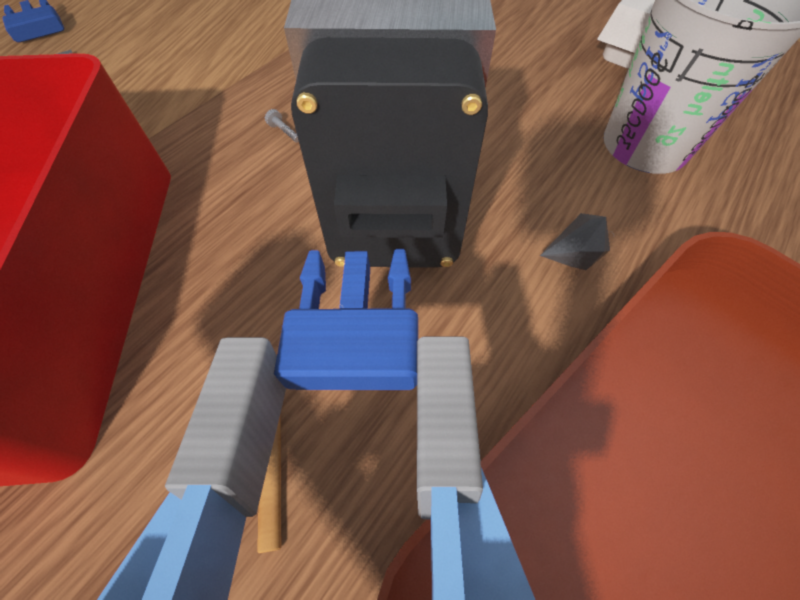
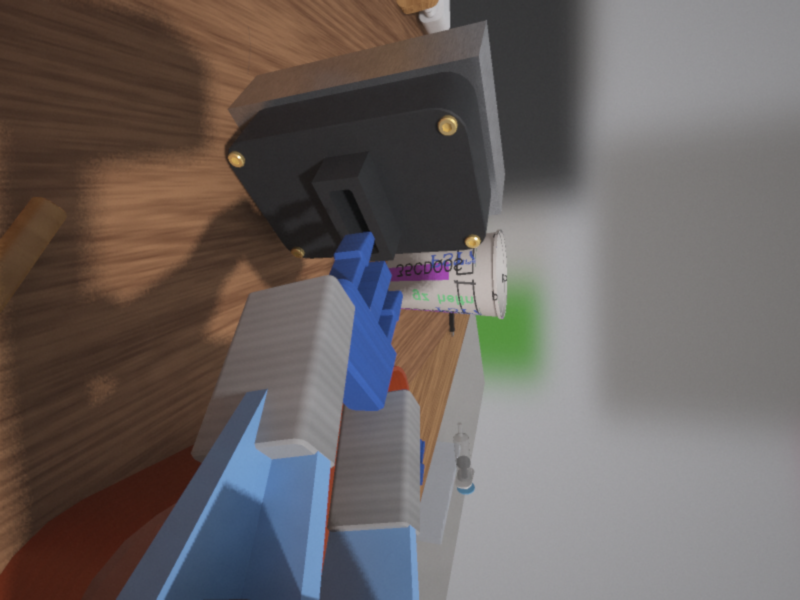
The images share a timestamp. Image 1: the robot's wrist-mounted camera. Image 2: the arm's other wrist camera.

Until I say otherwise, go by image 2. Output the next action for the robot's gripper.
Turn the held buckle 3° clockwise, as seen from its back end. Shift the held buckle 10.2 mm left and 16.6 mm away from the camera. Then push it straight in.

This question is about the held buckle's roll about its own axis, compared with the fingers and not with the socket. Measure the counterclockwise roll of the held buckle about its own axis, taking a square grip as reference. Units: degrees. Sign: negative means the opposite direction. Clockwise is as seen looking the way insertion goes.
0
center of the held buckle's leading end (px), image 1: (358, 259)
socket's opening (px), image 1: (391, 222)
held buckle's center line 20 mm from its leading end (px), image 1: (352, 325)
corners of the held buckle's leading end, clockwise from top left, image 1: (308, 250), (405, 249), (406, 267), (315, 268)
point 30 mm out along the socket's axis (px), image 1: (389, 298)
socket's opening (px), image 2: (355, 224)
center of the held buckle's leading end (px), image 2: (375, 267)
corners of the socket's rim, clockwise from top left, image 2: (327, 191), (350, 188), (380, 253), (359, 254)
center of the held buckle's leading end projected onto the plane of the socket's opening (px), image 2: (397, 201)
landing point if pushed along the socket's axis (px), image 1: (363, 182)

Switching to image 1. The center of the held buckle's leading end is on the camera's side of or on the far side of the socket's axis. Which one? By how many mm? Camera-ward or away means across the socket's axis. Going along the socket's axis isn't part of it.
camera's side, 17.1 mm

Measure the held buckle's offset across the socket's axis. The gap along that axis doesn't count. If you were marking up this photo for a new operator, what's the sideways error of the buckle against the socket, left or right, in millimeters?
Left, 9.2 mm
